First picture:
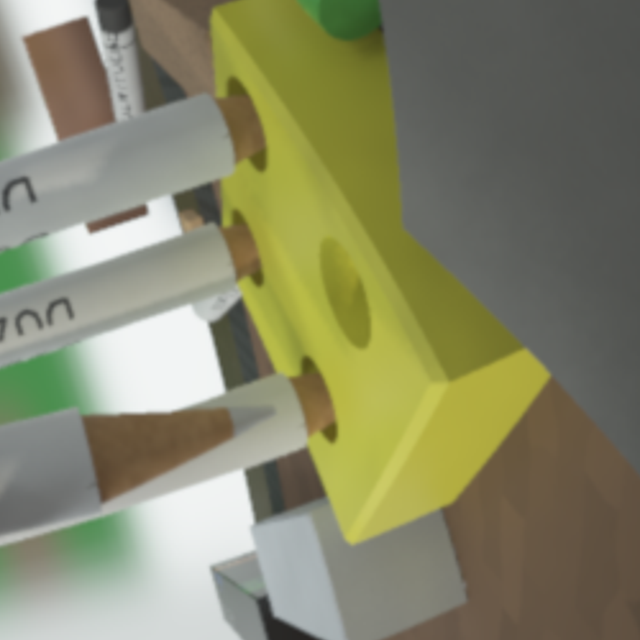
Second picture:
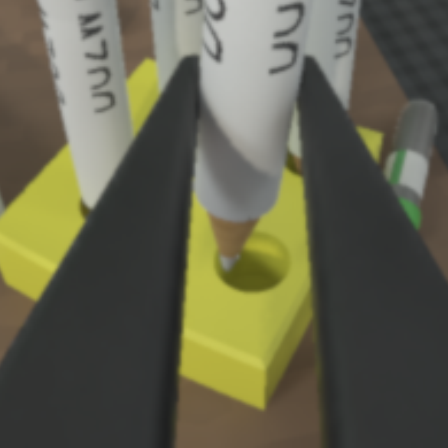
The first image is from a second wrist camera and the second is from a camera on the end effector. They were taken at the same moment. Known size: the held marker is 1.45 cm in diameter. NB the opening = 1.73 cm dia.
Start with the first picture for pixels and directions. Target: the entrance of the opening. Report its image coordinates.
(344,293)
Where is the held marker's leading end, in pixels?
(274,409)
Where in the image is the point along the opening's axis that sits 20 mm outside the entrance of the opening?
(220,338)
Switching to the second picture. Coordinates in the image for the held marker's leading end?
(227,266)
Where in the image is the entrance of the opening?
(252,261)
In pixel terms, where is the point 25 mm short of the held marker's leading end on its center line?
(236,190)
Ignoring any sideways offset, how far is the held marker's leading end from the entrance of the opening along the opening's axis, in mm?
17 mm
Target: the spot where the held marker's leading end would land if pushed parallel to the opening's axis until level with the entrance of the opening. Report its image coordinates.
(229,307)
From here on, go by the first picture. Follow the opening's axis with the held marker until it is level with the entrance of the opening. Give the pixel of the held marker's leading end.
(385,367)
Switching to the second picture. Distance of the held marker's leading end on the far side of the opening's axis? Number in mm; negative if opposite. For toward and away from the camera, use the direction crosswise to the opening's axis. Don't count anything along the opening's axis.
-12
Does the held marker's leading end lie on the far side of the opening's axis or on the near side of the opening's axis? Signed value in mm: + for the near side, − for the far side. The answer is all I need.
12
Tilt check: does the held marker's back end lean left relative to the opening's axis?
no
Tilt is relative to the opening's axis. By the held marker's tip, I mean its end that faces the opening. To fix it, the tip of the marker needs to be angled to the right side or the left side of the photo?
It needs to be angled to the right side.
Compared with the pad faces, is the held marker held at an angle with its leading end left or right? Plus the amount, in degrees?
5 degrees left
